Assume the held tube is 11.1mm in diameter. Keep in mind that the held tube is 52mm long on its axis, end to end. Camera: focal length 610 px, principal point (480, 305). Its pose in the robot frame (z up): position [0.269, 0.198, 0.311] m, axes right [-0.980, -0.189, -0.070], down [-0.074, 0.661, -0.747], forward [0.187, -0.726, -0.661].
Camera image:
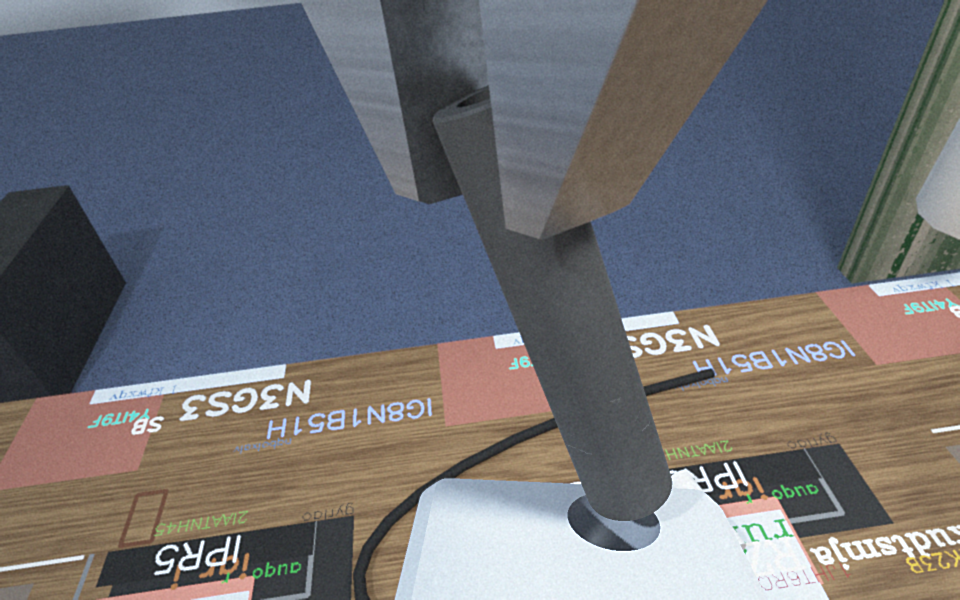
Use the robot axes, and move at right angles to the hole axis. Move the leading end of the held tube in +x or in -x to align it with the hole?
+x

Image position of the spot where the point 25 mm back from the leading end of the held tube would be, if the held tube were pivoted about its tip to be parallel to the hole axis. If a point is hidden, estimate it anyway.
(647, 301)

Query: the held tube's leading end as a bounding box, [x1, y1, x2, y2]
[586, 454, 672, 520]

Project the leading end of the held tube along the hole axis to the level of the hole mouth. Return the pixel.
(626, 508)

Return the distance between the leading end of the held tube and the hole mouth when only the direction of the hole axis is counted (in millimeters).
3.4

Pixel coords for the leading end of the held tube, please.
(628, 486)

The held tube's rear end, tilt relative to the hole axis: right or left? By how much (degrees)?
18.4° left

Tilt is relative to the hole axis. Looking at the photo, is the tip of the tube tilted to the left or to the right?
To the right.

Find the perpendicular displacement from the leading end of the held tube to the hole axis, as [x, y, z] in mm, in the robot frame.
[1.7, 2.5, 1.1]

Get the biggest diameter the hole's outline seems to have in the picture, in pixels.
94

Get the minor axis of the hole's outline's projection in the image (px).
56

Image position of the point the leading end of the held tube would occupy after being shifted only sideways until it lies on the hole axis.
(615, 496)

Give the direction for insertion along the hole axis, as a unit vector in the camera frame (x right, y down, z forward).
[-0.01, 0.95, 0.31]

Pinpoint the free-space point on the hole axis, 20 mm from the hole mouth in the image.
(627, 375)

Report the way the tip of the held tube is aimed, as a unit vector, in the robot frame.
[-0.33, 0.16, -0.93]

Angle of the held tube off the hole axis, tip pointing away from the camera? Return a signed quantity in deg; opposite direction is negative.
15.0

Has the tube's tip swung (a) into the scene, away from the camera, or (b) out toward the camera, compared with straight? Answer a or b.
a

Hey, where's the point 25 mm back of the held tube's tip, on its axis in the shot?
(571, 328)

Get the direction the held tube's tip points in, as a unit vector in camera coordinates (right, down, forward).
[0.36, 0.83, 0.43]

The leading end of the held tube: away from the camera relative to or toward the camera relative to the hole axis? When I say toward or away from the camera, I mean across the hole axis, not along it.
away

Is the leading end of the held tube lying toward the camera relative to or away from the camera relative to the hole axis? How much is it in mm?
2.8 mm away

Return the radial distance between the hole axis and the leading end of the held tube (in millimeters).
3.2
